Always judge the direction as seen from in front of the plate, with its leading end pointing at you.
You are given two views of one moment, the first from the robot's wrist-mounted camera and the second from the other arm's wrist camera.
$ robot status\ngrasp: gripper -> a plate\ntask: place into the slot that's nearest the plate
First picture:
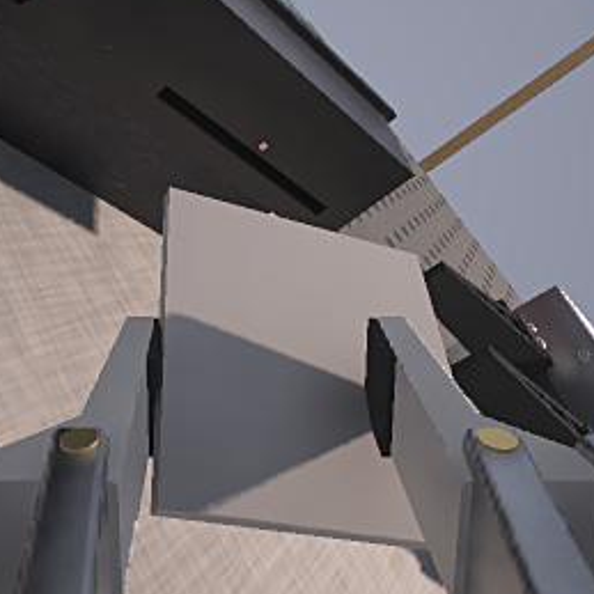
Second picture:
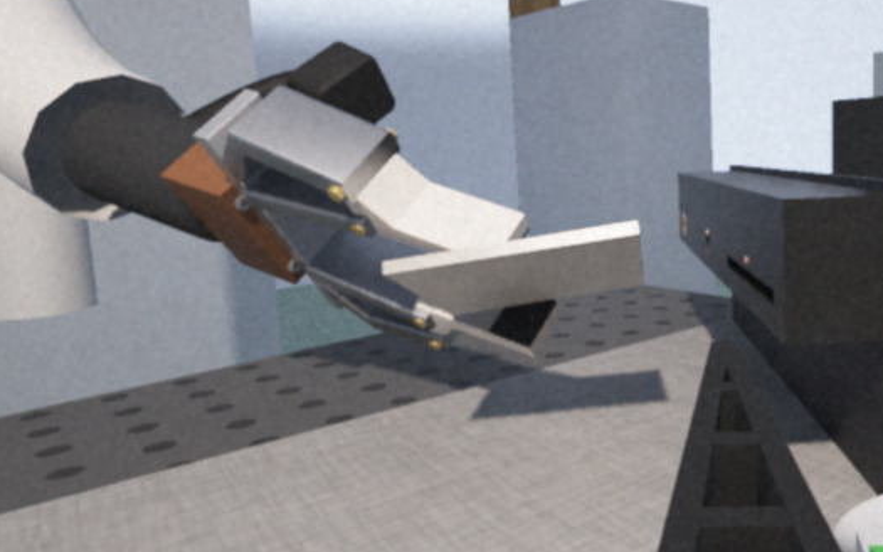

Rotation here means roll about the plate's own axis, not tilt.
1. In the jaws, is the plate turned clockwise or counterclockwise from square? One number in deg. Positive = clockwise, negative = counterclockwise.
-23
